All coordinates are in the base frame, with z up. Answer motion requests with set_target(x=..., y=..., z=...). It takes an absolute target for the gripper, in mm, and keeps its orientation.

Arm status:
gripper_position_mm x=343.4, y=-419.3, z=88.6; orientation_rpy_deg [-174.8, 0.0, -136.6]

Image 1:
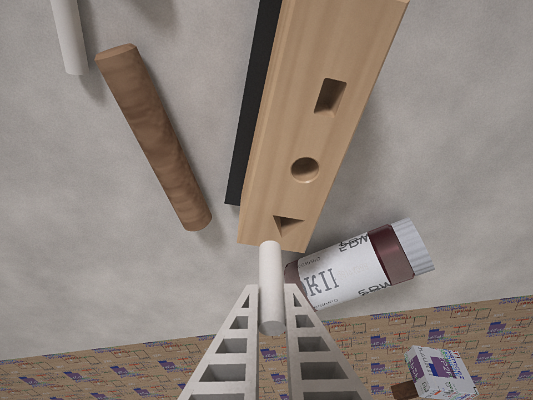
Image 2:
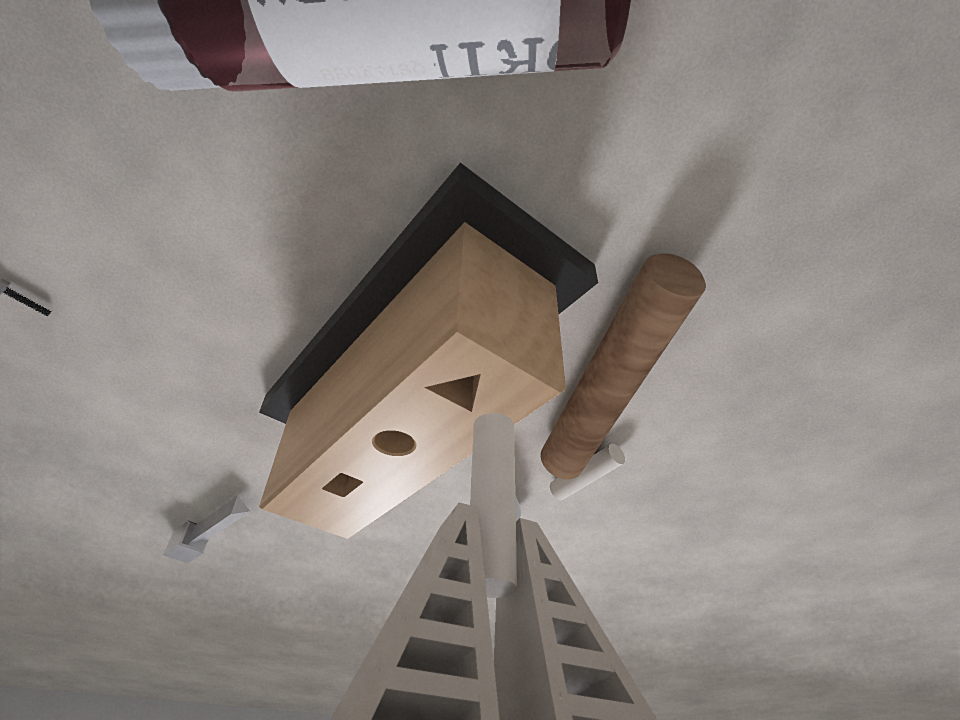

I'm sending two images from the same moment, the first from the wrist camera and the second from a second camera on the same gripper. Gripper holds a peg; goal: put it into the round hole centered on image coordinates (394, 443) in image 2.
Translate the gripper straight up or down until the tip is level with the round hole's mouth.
set_target(x=343.4, y=-419.3, z=77.6)
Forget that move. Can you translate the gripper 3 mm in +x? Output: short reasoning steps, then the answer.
Now at x=343.4, y=-419.3, z=88.6
Move by x=3.0, y=0.0, z=0.0
x: 343.4 + 3.0 = 346.4
y: -419.3 + 0.0 = -419.3
z: 88.6 + 0.0 = 88.6
Final answer: set_target(x=346.4, y=-419.3, z=88.6)
